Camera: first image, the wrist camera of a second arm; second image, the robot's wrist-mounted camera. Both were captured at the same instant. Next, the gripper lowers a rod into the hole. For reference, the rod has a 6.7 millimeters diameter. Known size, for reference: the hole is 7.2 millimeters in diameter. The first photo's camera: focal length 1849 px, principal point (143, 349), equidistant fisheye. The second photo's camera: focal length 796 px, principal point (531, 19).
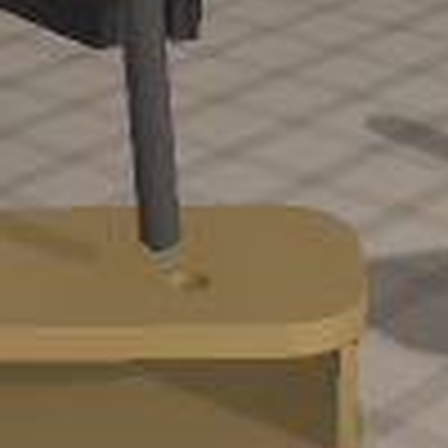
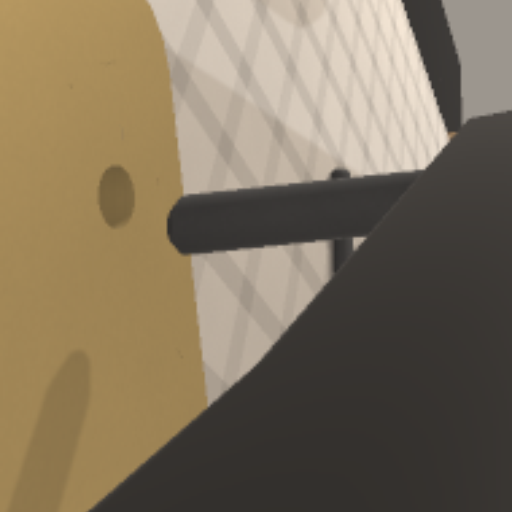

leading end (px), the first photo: (160, 244)
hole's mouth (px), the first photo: (187, 281)
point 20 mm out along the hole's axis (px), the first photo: (185, 167)
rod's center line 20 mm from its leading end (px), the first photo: (151, 129)
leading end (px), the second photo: (175, 225)
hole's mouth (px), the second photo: (117, 196)
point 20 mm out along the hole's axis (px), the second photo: (287, 170)
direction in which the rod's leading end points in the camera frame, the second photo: [-0.99, 0.11, 0.02]
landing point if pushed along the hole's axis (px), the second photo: (119, 234)
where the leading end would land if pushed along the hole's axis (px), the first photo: (161, 281)
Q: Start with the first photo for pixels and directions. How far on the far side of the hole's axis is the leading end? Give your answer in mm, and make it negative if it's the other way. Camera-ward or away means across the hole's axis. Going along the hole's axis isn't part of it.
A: 0.4
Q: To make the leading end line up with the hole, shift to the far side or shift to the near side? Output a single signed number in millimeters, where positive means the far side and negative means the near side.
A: -0.4
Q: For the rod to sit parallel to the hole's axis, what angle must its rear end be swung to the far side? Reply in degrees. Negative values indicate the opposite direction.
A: 1
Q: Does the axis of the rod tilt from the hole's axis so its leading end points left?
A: no
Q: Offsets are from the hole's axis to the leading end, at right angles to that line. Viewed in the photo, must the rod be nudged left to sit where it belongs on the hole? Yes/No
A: No
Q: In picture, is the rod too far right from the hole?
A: No
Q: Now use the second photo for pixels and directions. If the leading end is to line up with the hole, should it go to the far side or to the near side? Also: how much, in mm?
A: 0.0 mm
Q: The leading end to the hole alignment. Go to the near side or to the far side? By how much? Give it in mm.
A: 0.0 mm
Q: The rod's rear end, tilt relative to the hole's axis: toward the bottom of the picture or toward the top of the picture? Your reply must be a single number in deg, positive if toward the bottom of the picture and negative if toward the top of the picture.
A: 3
